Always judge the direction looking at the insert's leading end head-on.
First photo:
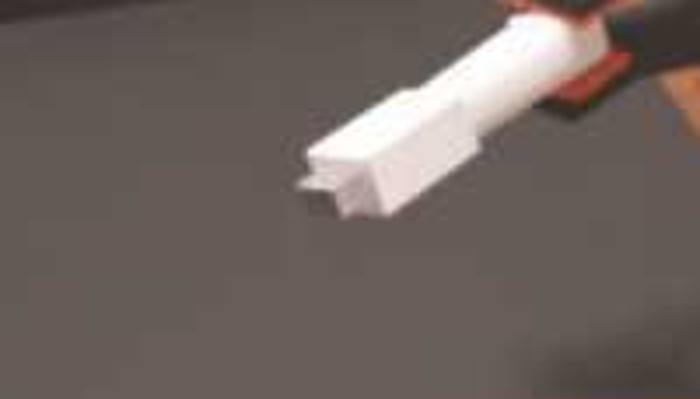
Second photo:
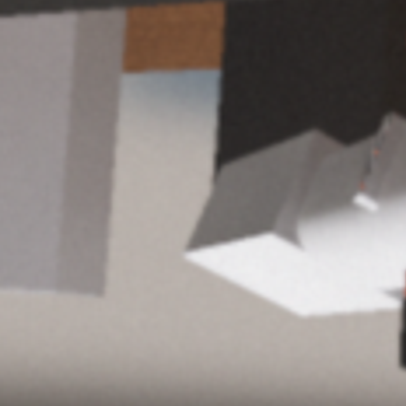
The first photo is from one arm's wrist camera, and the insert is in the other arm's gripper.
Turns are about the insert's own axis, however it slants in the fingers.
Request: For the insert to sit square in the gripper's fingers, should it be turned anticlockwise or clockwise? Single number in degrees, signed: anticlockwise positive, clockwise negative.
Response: -21

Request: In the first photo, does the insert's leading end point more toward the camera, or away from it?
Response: Toward
